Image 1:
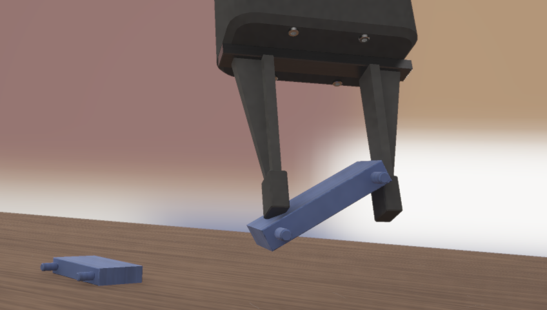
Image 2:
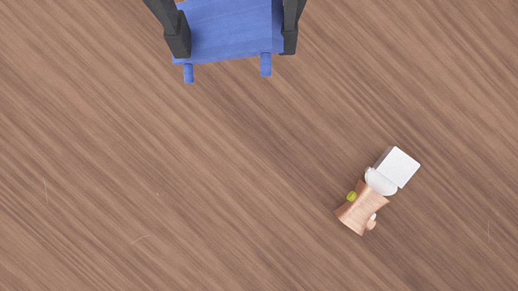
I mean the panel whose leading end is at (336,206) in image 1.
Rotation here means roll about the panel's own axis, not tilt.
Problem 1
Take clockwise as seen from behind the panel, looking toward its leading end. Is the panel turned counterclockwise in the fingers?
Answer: No
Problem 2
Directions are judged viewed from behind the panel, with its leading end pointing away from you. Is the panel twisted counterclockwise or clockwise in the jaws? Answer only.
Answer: Clockwise
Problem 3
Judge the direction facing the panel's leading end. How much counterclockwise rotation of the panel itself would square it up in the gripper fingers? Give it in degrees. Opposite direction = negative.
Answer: -31
